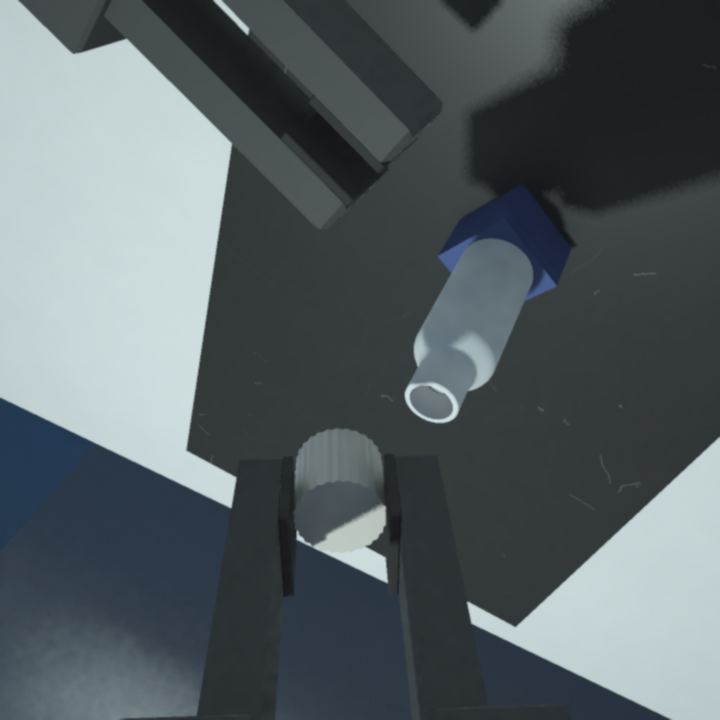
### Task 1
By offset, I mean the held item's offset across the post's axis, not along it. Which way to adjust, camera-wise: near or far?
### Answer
Far.
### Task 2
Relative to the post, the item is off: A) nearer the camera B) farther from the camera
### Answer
A
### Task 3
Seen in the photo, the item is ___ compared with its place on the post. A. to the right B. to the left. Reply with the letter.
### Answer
B
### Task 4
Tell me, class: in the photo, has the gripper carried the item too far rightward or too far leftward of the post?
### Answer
It has carried it too far leftward.
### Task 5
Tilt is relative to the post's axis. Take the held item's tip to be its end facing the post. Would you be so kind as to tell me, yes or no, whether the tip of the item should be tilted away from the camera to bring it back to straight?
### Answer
No
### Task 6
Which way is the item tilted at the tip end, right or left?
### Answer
Left
